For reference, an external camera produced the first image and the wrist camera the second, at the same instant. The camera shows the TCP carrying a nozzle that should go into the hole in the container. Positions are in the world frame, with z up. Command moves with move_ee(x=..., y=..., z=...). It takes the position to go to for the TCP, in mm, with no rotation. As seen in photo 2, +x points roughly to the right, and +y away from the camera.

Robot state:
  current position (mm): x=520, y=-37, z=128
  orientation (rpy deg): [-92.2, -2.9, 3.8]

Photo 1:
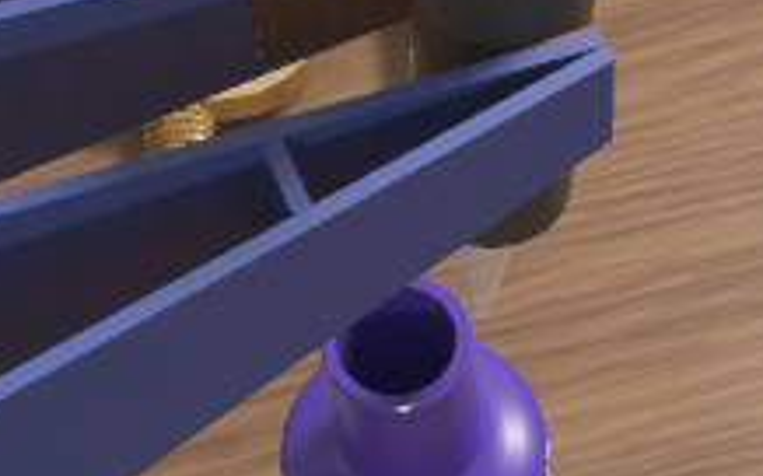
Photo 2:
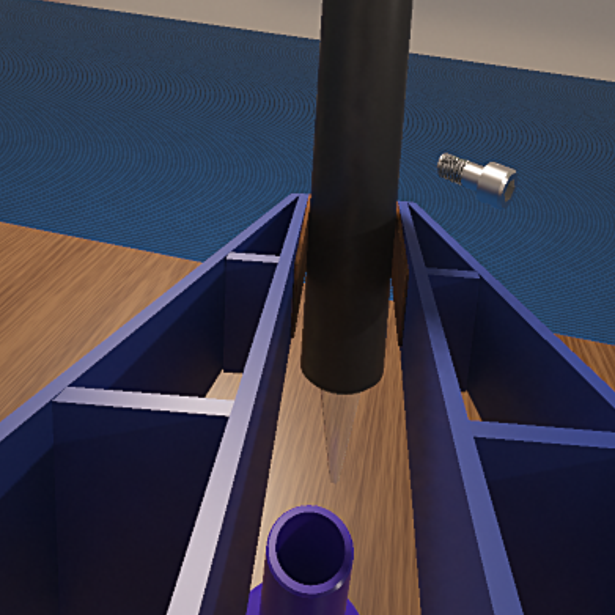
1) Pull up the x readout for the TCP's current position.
520 mm
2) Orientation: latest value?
[-92.2, -2.9, 3.8]
